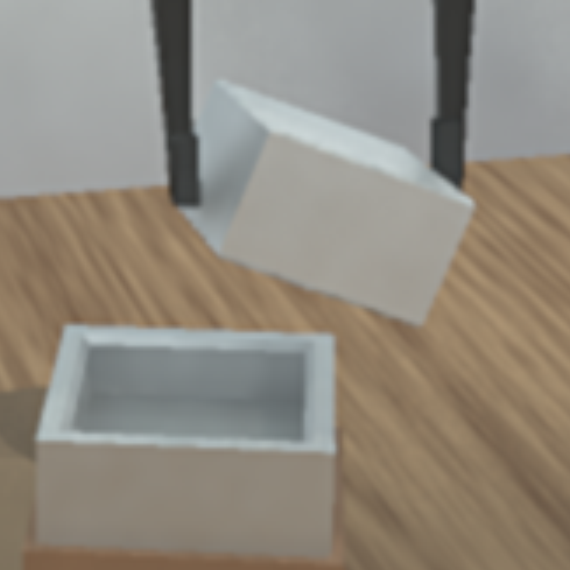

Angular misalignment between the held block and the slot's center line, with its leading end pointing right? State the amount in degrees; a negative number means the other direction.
-22

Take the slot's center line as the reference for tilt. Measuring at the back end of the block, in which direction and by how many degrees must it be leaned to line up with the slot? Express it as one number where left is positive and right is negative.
+22°

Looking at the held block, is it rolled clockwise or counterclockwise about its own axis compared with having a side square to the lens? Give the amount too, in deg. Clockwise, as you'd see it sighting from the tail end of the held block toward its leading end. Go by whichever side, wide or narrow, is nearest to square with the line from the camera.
counterclockwise, 21°

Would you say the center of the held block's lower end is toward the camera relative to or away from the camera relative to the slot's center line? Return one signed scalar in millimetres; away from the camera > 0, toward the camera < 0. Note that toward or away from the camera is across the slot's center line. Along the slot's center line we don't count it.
-1.3

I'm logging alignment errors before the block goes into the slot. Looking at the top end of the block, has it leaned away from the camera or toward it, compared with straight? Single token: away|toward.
away

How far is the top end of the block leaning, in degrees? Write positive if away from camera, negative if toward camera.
+10°

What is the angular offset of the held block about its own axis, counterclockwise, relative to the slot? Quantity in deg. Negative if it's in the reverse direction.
15

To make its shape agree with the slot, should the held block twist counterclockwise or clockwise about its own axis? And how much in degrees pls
clockwise, 15°
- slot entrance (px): (192,384)
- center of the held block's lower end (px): (289,260)
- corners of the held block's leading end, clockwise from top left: (170,198), (351,263), (415,327), (219,257)
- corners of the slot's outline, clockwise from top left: (89,336), (306,344), (304,438), (68,428)
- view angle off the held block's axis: 80°
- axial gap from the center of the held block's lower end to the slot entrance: 32.8 mm
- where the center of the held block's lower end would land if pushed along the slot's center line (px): (285,389)
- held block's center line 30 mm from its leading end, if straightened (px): (292,138)
